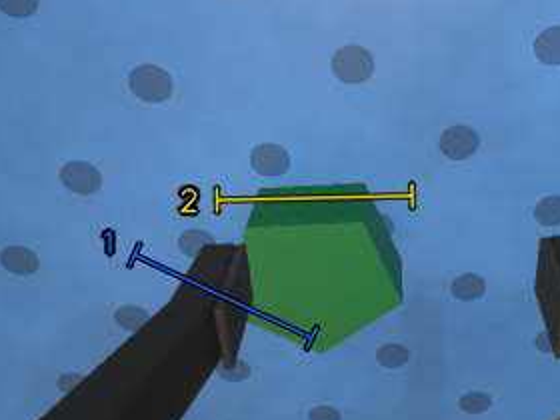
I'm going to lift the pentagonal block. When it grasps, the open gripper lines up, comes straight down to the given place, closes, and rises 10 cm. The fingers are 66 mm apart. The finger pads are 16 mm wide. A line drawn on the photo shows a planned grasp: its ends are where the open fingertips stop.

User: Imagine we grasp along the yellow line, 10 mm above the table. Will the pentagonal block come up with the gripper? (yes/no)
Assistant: yes
